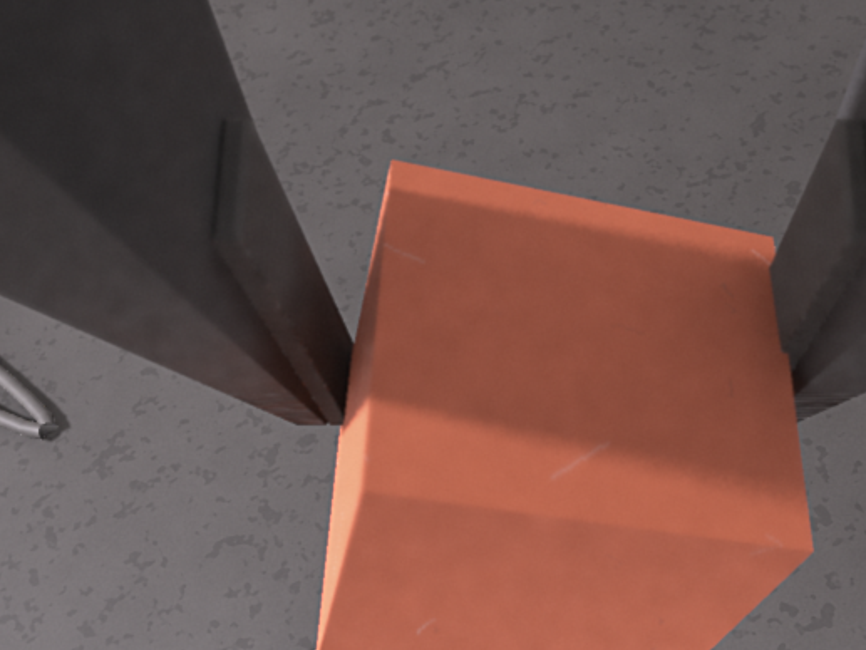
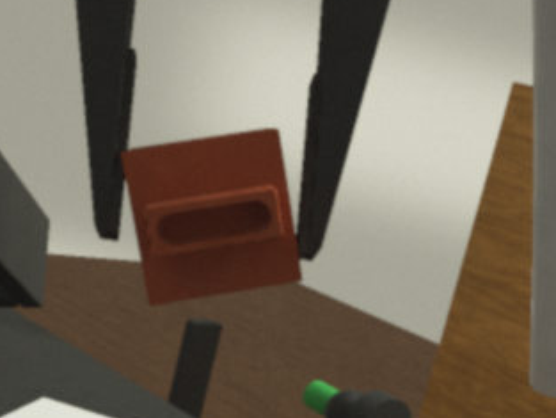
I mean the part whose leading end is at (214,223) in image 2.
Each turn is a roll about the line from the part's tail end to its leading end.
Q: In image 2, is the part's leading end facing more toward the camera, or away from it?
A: Toward
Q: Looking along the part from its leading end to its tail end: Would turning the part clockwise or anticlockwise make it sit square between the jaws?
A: Clockwise
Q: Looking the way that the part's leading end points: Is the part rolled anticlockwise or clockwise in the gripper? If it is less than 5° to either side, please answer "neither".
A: Clockwise
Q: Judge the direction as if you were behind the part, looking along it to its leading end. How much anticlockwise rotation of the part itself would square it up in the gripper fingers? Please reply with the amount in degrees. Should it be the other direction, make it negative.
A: 15.3
